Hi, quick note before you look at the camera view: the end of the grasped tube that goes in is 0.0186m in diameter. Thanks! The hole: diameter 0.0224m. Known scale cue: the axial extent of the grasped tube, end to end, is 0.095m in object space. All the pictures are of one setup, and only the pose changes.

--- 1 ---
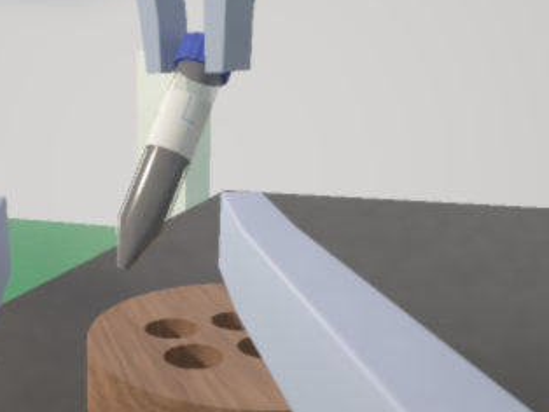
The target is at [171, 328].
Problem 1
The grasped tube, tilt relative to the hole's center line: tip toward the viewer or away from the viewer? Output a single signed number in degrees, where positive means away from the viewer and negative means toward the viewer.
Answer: -19
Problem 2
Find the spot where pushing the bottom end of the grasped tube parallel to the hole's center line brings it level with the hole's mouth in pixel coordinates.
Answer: [123, 348]

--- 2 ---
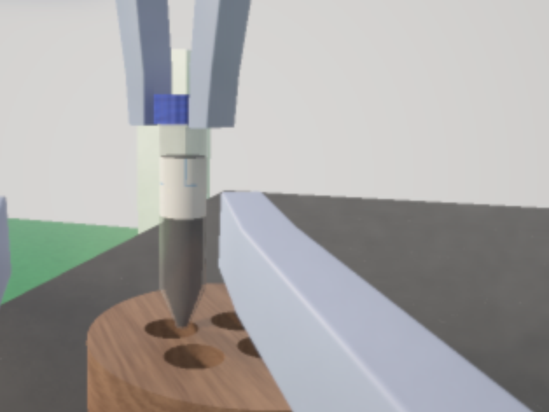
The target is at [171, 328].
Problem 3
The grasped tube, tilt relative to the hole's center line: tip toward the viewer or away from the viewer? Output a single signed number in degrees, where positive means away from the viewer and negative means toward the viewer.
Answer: 0
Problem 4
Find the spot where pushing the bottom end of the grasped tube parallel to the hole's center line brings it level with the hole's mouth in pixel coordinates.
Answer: [182, 327]

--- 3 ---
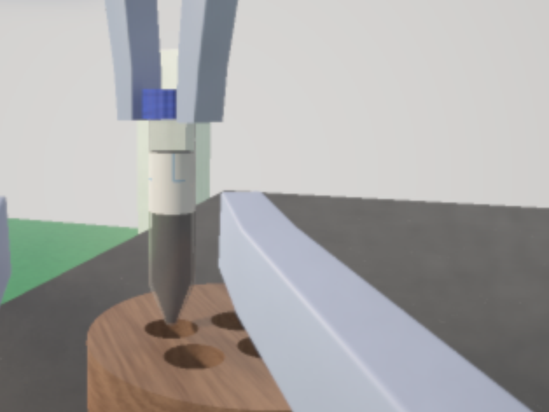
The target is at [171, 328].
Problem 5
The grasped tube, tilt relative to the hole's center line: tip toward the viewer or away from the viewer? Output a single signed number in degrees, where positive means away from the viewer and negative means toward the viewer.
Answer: 0
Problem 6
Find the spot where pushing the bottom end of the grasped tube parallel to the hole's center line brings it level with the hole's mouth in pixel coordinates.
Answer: [171, 328]

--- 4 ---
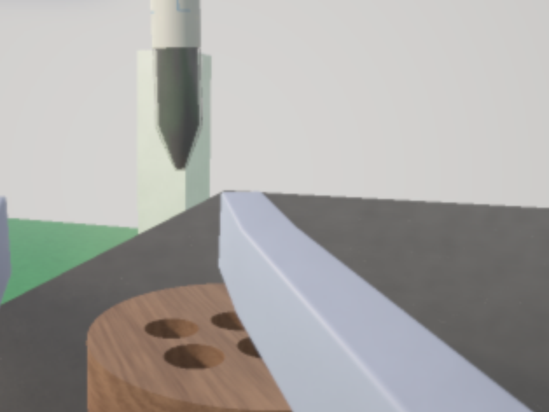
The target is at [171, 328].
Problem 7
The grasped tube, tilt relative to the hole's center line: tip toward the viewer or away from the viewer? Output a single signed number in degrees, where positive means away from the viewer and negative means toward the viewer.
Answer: 3
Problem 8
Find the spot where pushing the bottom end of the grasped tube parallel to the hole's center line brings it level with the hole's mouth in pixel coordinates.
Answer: [179, 329]
